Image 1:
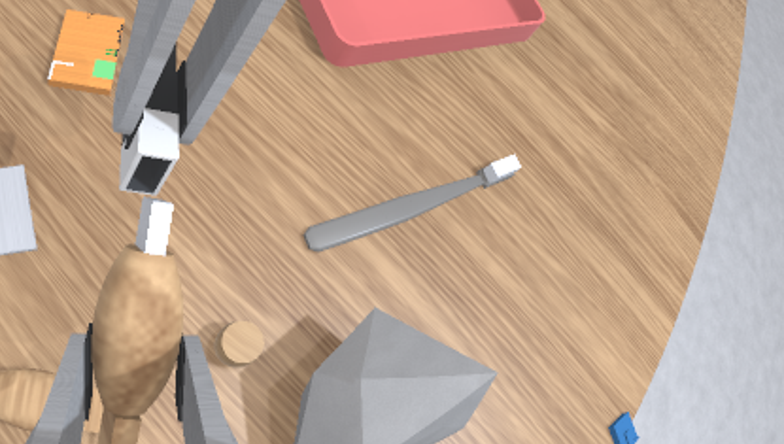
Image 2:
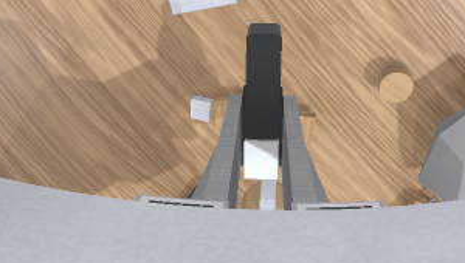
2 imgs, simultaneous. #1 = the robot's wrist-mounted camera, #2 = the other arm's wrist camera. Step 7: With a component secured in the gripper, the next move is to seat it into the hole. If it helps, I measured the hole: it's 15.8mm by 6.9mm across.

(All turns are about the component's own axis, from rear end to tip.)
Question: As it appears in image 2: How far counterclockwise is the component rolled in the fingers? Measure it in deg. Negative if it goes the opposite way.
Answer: 10
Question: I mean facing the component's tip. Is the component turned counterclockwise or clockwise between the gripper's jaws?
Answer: Counterclockwise
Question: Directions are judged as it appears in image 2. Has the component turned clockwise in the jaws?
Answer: No
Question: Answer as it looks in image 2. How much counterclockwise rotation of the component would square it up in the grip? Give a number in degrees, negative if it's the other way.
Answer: -10
